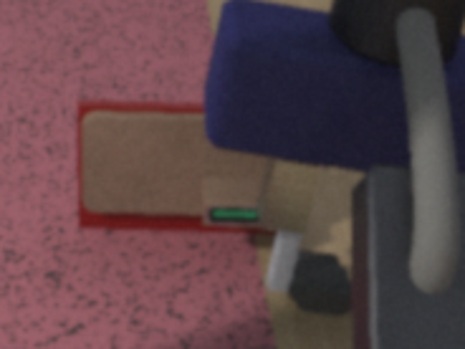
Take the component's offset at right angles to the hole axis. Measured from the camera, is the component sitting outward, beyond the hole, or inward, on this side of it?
Outward

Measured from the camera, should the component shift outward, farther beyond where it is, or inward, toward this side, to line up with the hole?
Inward

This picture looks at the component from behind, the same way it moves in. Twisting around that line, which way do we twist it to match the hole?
Counterclockwise.

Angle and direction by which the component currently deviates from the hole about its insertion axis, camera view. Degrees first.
9° clockwise

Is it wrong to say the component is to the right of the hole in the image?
No

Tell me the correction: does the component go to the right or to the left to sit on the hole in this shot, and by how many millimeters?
To the left, 31.4 millimeters

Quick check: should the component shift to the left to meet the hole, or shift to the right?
It should shift to the left.
